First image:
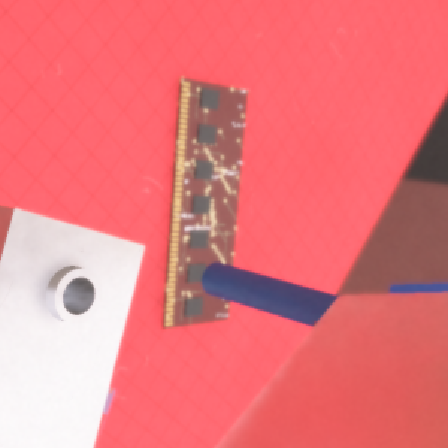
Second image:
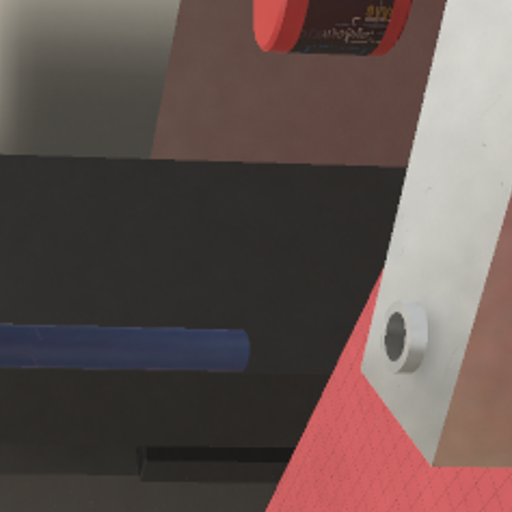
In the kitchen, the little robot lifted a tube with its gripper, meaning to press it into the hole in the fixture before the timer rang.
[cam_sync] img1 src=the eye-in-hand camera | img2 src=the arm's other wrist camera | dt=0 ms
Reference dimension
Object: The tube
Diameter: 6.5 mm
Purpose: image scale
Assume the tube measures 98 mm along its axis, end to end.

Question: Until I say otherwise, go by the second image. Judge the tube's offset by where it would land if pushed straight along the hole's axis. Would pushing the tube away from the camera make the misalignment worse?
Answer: Yes
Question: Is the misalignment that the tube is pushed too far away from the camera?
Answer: Yes
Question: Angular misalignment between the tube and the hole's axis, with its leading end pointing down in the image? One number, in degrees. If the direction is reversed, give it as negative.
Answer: 0
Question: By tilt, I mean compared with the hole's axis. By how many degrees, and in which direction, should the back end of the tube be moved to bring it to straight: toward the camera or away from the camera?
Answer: 7°, away from the camera
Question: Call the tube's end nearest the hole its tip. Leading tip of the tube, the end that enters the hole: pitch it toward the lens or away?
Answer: Toward the lens
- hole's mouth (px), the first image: x=79, y=296
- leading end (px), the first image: x=215, y=278
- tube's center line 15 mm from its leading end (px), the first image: x=271, y=295
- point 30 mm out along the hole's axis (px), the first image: x=201, y=327
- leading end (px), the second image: x=241, y=350
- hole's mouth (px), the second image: x=395, y=336
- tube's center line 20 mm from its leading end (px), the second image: x=119, y=348
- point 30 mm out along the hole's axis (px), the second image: x=188, y=332
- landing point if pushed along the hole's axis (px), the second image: x=351, y=352
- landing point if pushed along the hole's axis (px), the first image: x=147, y=263
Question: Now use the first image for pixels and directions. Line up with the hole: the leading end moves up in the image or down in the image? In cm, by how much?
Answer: 0.91 cm down
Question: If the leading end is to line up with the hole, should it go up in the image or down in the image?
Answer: down
